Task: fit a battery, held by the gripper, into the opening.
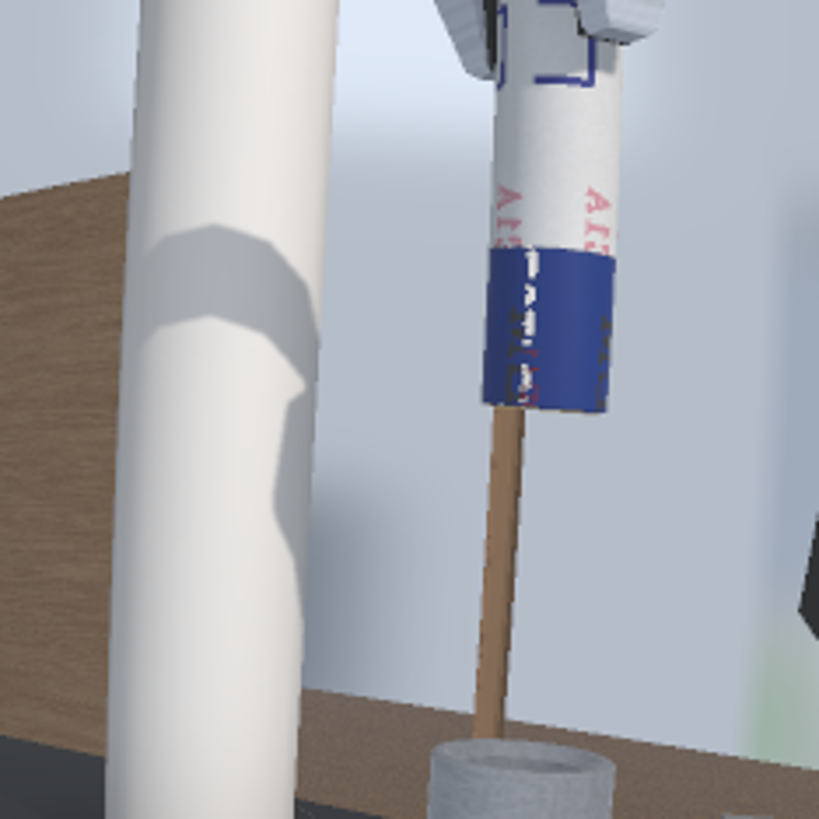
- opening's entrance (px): [523, 755]
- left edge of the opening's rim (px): [458, 749]
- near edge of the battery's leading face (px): [543, 410]
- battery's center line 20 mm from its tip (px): [553, 235]
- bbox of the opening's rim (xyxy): [458, 743, 588, 768]
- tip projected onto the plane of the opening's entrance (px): [519, 757]
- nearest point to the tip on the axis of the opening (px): [548, 411]
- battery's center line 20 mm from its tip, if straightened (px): [551, 238]
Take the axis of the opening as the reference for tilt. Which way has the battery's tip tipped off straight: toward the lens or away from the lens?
Away from the lens, by 5°.
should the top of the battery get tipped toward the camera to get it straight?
no
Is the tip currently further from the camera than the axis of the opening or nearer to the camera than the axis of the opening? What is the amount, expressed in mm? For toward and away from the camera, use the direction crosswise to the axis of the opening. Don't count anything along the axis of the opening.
Unclear from this view: probably between 8 mm nearer and 3 mm further. A closer look or another angle would help.
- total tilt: 5 deg
